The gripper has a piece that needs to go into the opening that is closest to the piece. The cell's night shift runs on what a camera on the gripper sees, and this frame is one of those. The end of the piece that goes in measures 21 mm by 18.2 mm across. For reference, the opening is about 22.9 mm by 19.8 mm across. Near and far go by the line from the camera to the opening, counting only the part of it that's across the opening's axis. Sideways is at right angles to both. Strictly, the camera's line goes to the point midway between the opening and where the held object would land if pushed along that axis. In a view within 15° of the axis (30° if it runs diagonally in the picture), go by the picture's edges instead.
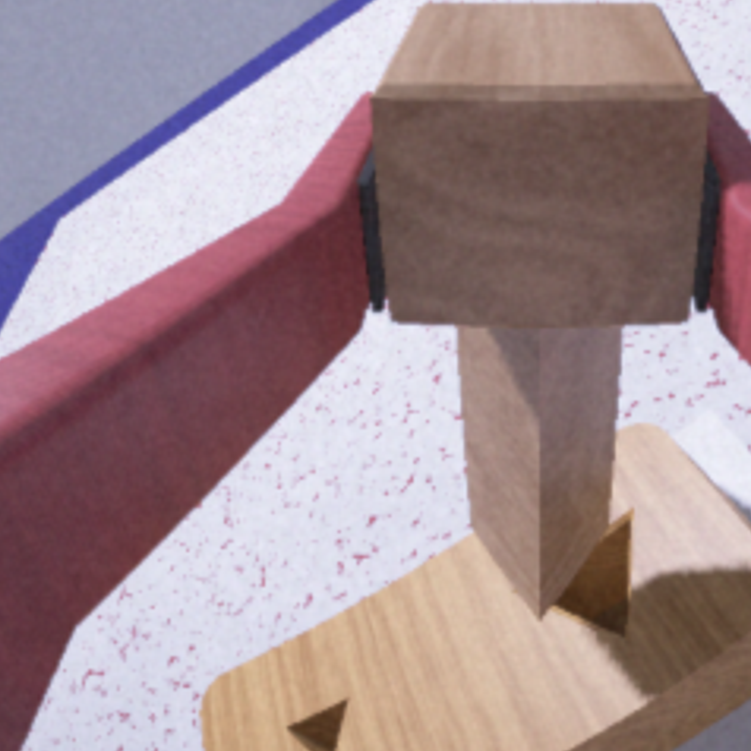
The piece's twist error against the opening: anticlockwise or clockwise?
The twist error is clockwise.

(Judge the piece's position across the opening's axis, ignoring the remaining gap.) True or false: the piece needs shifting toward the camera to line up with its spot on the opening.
False

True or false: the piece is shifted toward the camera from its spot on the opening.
True

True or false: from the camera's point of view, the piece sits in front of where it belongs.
True

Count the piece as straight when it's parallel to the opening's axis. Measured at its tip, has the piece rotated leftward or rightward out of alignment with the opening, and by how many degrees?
Leftward, 28°

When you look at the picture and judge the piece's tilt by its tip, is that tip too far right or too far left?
The tip is too far left.

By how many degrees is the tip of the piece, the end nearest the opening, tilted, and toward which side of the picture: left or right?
28° to the left
